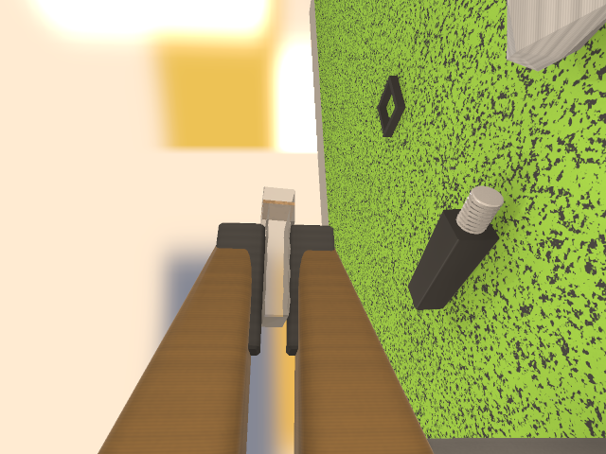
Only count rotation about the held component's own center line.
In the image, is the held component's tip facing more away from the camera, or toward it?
away

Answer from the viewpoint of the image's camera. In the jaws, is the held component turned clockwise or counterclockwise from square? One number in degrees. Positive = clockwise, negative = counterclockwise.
5
